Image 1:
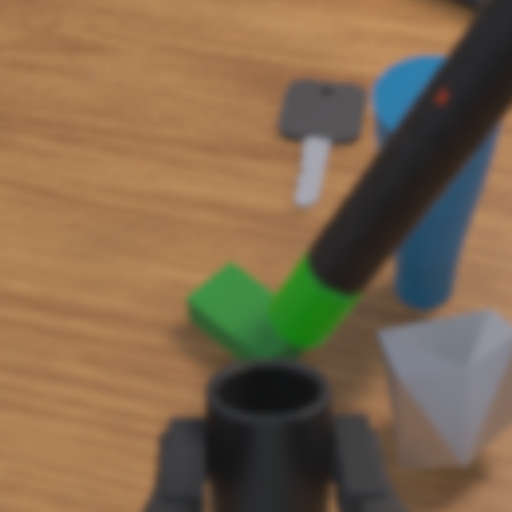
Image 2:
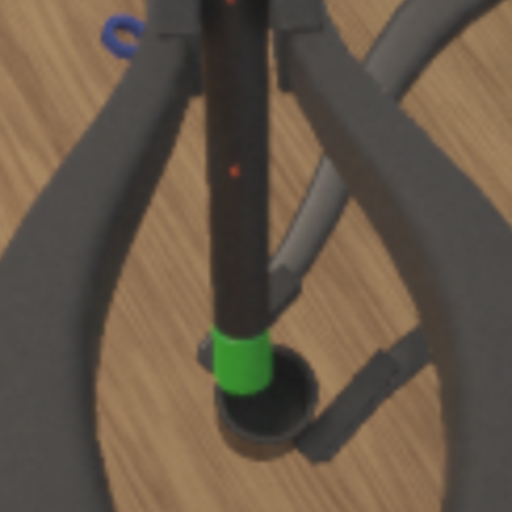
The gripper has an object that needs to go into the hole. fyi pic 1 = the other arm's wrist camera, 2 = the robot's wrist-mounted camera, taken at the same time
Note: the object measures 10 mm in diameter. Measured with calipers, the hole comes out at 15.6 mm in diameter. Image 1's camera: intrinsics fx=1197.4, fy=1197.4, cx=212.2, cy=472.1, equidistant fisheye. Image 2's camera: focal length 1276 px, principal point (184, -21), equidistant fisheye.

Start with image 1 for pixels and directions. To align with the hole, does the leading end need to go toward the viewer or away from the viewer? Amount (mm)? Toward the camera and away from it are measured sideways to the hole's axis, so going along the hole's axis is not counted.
Toward, 2.2 mm
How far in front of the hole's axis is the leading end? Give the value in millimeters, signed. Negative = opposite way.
-2.2
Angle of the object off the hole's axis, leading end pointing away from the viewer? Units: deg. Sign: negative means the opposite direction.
25
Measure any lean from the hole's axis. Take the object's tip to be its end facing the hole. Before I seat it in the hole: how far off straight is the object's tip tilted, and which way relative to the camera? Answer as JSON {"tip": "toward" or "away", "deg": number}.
{"tip": "away", "deg": 25}
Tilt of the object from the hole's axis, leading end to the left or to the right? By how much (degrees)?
Left, 25°
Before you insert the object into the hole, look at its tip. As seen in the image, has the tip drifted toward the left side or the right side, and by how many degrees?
The left side, 25 degrees
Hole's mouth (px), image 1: (268, 387)
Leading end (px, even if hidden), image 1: (295, 323)
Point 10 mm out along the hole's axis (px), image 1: (267, 327)
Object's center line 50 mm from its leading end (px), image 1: (472, 90)
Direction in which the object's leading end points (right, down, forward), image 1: [-0.37, 0.47, 0.80]
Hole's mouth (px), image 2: (266, 392)
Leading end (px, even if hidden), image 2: (242, 377)
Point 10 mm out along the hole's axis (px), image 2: (268, 384)
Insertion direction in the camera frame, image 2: [0.03, 0.46, 0.89]
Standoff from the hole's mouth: 9.6 mm
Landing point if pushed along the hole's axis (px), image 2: (242, 385)
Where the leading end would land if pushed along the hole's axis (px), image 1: (295, 379)
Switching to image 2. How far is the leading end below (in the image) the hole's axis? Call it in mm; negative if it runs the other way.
-1.4
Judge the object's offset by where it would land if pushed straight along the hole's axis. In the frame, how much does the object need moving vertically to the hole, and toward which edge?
1.4 mm, toward the bottom edge
